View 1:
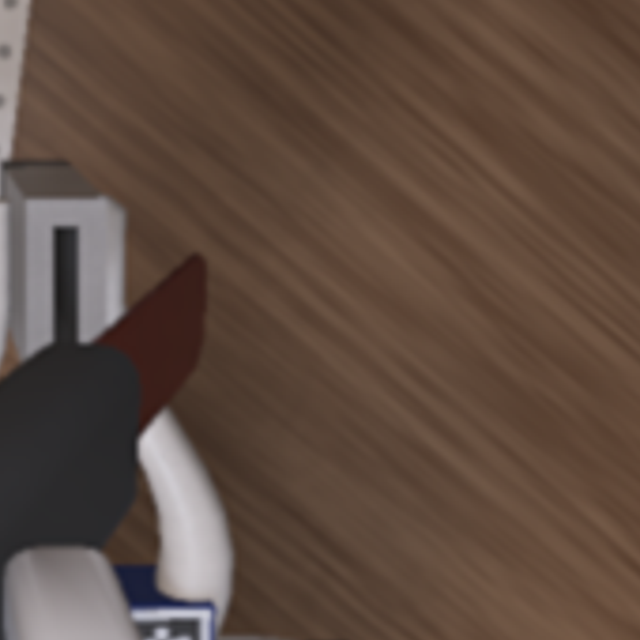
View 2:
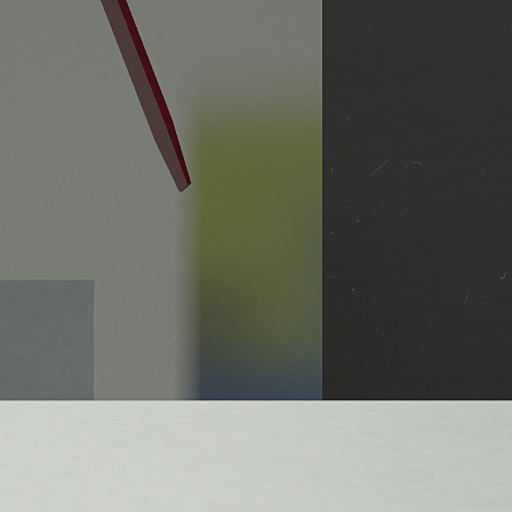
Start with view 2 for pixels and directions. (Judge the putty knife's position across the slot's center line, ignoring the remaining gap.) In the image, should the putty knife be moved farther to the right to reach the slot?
No
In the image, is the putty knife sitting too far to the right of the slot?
Yes
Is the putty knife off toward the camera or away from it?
away
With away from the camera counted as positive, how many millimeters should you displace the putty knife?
-1.4 mm
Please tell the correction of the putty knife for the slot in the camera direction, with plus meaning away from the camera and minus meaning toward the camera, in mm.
-1.4 mm
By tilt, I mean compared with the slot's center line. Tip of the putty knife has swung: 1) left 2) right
2
